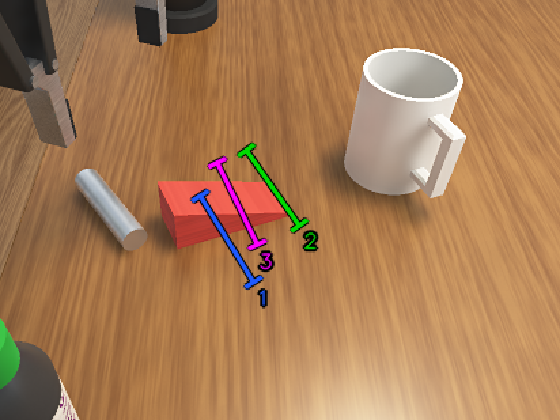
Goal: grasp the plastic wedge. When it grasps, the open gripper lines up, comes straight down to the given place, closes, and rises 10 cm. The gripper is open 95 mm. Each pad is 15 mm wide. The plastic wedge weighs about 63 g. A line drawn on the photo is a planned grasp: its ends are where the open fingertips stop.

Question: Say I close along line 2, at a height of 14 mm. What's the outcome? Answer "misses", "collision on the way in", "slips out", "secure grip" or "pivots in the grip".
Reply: misses
